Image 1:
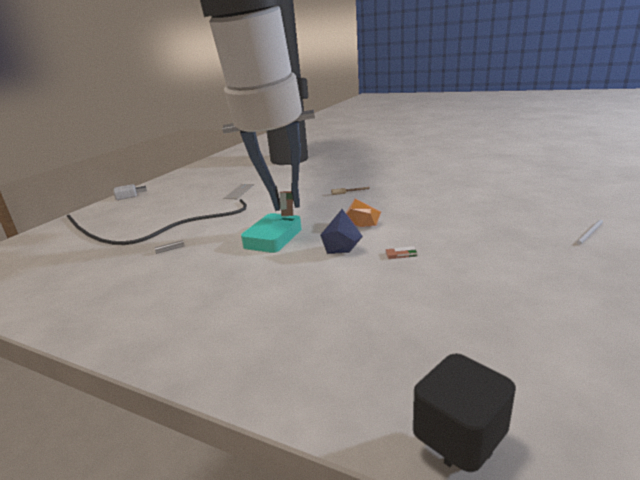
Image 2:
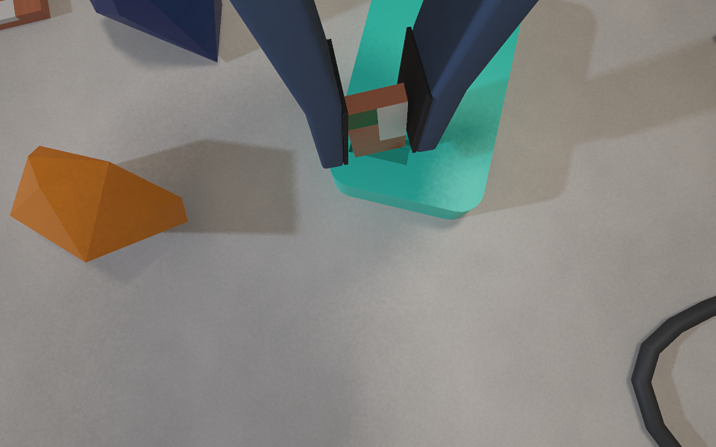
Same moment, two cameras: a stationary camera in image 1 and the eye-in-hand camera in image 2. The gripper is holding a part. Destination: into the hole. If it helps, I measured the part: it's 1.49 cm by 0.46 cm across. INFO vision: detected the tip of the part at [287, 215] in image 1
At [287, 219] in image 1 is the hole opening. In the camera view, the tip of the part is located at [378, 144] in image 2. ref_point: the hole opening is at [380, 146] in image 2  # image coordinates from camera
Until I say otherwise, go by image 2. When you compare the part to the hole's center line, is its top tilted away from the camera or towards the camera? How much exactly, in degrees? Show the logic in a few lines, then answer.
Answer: If it were straight, the part would be seen about 18° from end-on
It's seen about 19° from end-on
Its top leans 19 - 18 = 1° away from the camera, so its tip points towards the camera
Answer: 1 degree away
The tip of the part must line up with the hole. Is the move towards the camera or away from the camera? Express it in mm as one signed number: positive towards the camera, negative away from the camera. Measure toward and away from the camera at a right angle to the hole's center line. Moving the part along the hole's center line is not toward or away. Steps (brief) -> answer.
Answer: Image 2: tip at [378, 144], hole at [380, 146]
Image 1: tip at [287, 215], hole at [287, 219]
Let g be the gap along the axis, d the offset away from image 2's camera, and s the offset to the right in image 2
s ≈ -0.6 mm
In image 2 it looks 0.4 mm out along the axis: 0.3 g + 0.95 d + 0.01 s = 0.4
In image 1 it looks 4.4 mm out along the axis: 0.92 g - 0.36 d + 0.13 s = 4.4
Solving: g = 4.5 mm, d = -1.0 mm
Answer: -1.0
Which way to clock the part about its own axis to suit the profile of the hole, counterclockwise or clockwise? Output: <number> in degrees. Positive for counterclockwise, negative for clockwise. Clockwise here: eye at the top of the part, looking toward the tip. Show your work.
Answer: Across its tip, its midline runs from [353, 150] to [403, 139]
Matched to the hole, that would run from [353, 139] to [403, 150]
So it's rolled about 26° counterclockwise
Answer: -26
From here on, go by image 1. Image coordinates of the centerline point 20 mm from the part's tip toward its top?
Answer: [286, 200]
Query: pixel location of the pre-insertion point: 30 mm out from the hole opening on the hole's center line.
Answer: [284, 195]
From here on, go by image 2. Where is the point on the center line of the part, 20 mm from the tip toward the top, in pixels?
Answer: [375, 117]
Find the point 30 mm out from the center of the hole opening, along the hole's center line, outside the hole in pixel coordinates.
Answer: [383, 107]
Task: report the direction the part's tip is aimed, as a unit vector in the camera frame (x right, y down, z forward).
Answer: [0.08, 0.16, 0.98]
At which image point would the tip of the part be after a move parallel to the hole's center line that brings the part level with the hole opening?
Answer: [378, 149]
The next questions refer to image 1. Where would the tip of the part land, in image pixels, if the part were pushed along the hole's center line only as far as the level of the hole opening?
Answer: [287, 218]
